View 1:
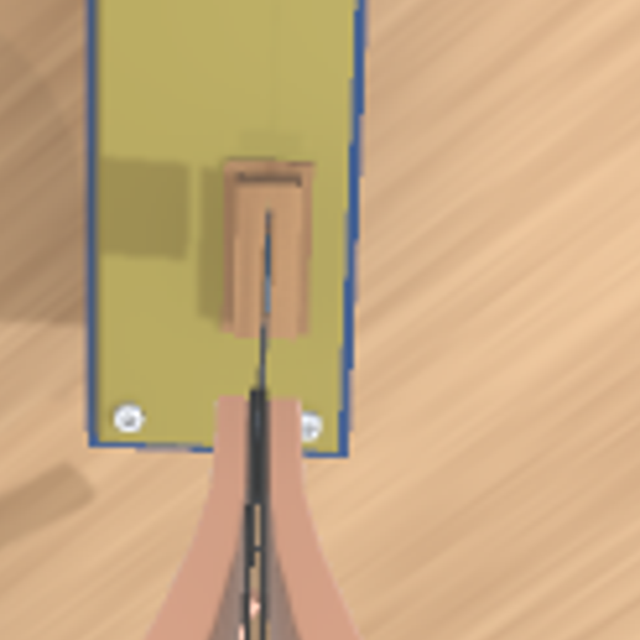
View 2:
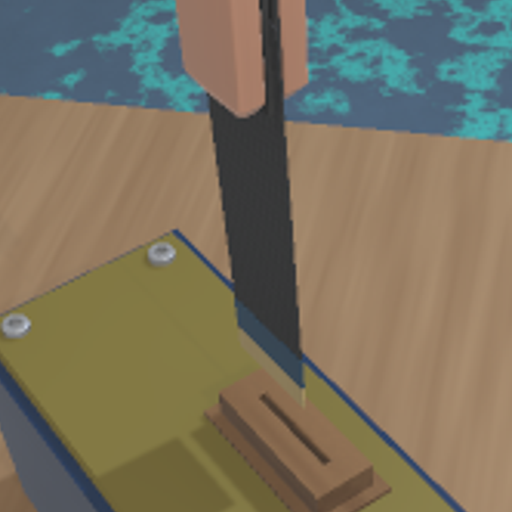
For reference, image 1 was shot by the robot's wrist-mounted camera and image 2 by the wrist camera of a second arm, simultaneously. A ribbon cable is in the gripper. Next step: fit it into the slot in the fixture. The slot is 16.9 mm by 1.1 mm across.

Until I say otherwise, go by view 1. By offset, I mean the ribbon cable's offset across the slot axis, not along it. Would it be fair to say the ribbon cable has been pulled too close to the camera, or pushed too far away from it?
pulled
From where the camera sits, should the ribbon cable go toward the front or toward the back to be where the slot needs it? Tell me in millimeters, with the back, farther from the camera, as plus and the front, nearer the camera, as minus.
+5 mm
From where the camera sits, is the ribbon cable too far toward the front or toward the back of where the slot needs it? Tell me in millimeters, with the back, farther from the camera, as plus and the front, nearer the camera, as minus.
-5 mm
